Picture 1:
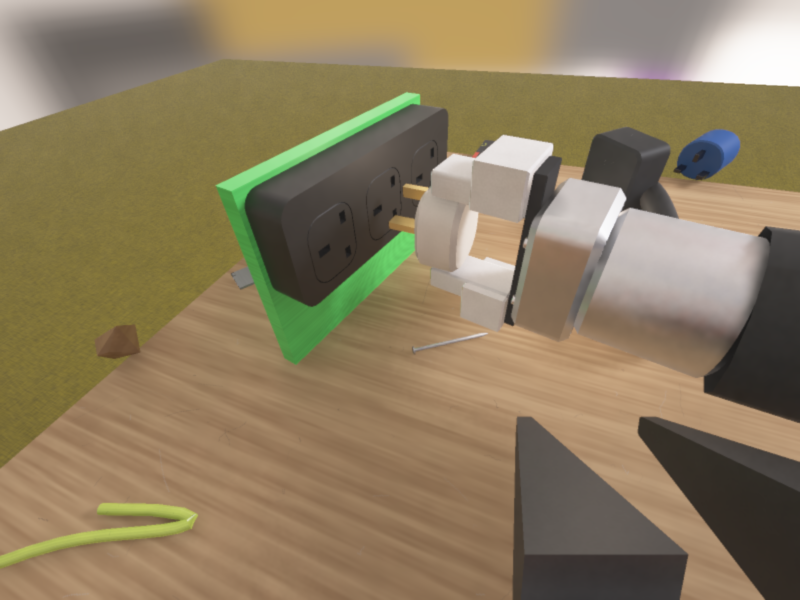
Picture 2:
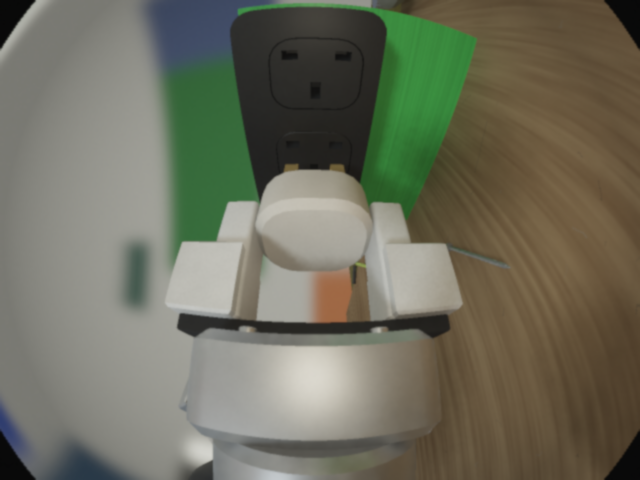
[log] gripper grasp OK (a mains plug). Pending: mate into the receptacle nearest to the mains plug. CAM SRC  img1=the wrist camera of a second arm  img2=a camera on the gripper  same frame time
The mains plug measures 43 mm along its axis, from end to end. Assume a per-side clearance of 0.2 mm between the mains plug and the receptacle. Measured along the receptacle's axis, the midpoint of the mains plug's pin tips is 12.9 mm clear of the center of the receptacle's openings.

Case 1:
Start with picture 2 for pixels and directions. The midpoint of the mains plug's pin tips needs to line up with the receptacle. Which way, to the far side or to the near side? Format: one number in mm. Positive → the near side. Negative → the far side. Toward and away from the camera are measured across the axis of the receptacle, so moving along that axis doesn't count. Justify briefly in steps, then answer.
Picture 2: tip at (314, 182), receptacle at (313, 159)
Picture 1: tip at (397, 215), receptacle at (385, 204)
Let g be the gap along the axis, d the offset away from picture 2's camera, and s the offset to the right in picture 2
s ≈ 0.3 mm
In picture 2 it looks 12.3 mm out along the axis: 0.58 g + 0.81 d = 12.3
In picture 1 it looks 8.4 mm out along the axis: 0.85 g - 0.44 d + 0.3 s = 8.4
Solving: g = 12.9 mm, d = 6.0 mm
=> 6.0
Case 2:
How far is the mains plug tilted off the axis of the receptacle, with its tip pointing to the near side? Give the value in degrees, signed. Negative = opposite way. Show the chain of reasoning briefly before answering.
If it were straight, the mains plug would be seen about 41° from end-on
It's seen about 34° from end-on
Its tail end leans 41 - 34 = 7° to the near side, so its tip points to the far side
=> -7
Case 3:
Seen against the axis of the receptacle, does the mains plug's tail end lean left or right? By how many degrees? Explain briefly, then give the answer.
Tip at (314, 182)
30 mm back along its center line: (314, 222)
If it were straight, that would be at (313, 228)
The difference has a component of 0.4 px right
At about 2.34 px/mm, that's 0.4 / 2.34 = 0.2 mm
Its tail end leans asin(0.2 / 30) = 0° that way
=> 0 deg
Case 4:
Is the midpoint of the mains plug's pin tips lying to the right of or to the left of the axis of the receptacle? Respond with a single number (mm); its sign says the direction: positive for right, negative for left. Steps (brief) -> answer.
Tip at (314, 182), receptacle at (313, 159)
Gap along the axis ≈ 12.9 mm
Pushed straight in, it lands at (314, 167)
Its miss has a component of 0.6 px right
Scale that way ≈ 1.82 px/mm
Offset = 0.6 / 1.82 = 0.3 mm
=> 0.3
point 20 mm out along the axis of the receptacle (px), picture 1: (413, 213)
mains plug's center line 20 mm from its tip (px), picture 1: (429, 222)
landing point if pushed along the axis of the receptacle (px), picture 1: (379, 209)
